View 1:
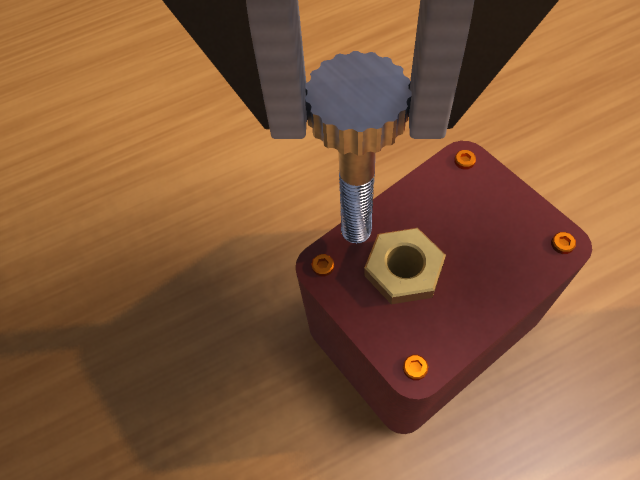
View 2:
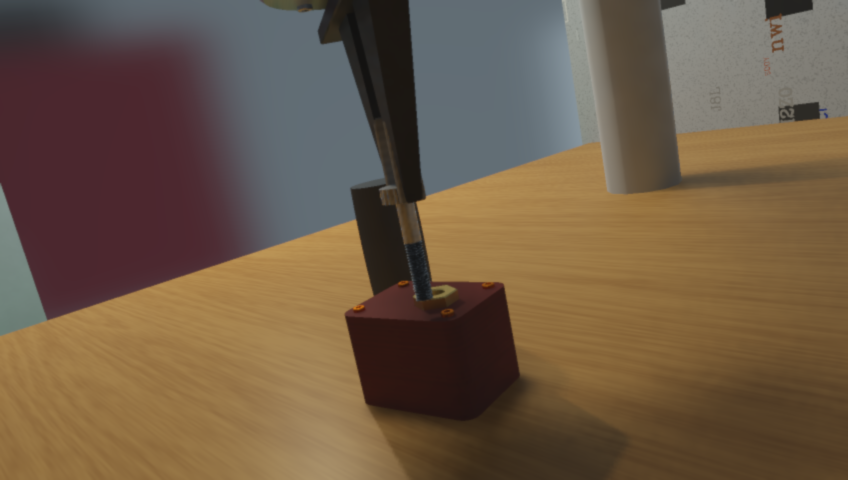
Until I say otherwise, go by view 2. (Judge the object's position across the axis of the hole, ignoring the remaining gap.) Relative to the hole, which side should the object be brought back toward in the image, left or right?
Right

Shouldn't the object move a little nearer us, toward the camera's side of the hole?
No

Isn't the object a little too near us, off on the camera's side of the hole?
Yes
